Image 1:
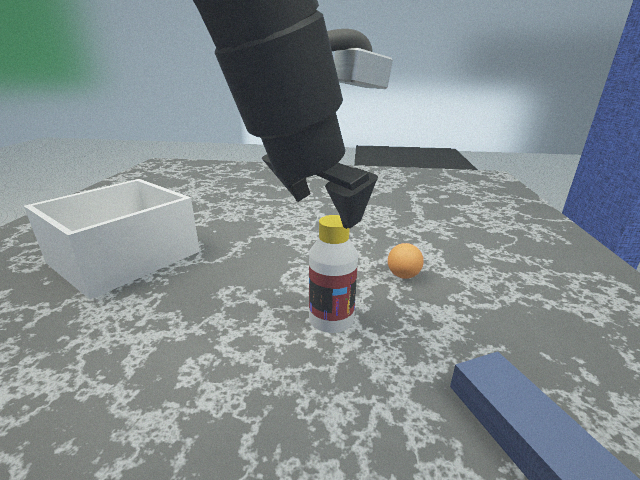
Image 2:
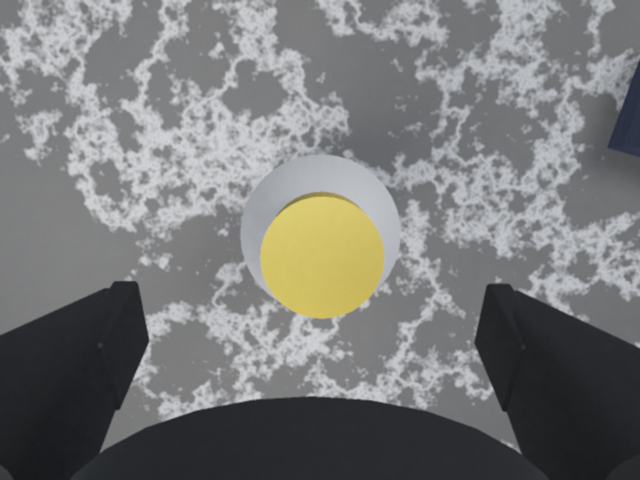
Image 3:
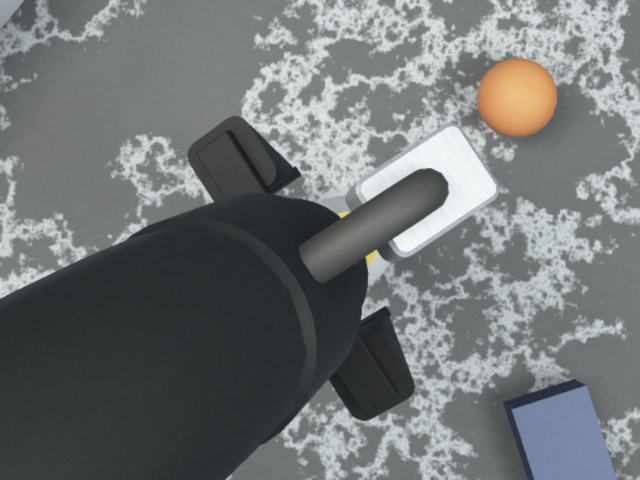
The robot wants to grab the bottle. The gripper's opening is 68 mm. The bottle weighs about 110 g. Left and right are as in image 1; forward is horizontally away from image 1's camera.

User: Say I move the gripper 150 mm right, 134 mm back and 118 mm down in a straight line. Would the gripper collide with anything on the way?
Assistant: Yes
